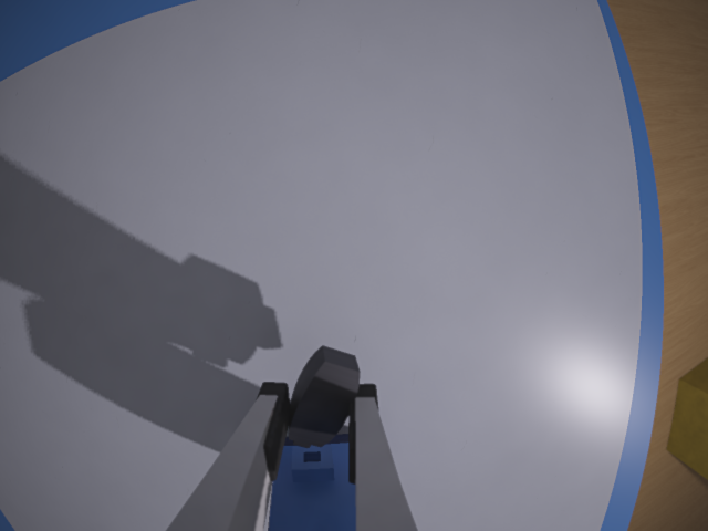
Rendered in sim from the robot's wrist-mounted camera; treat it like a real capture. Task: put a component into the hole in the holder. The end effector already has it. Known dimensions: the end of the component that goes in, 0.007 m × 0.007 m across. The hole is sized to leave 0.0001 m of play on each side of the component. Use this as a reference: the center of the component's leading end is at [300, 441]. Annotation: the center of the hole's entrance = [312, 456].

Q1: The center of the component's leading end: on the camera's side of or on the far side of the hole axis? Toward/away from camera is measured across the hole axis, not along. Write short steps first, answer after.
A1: Tip at [300, 441], hole at [312, 456]
Gap along the axis ≈ 9.6 mm
Pushed straight in, it lands at [302, 459]
Its miss has a component of 2.3 px towards the camera
Scale that way ≈ 1.39 px/mm
Offset = 2.3 / 1.39 = 1.7 mm
=> camera's side
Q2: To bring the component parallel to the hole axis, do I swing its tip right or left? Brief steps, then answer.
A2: Tip at [300, 441]
30 mm back along its center line: [327, 386]
If it were straight, that would be at [294, 377]
The difference has a component of 32.1 px right
At about 2.66 px/mm, that's 32.1 / 2.66 = 12.1 mm
Its rear end leans asin(12.1 / 30) = 24° that way, so its tip points left
=> right
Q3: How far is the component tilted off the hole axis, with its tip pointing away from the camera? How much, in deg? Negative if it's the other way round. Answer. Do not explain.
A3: +8
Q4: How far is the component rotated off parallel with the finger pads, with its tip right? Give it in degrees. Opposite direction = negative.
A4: -24
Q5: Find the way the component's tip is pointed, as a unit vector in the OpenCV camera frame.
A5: [-0.40, 0.89, 0.20]
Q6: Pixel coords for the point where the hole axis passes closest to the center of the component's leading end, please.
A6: [310, 438]
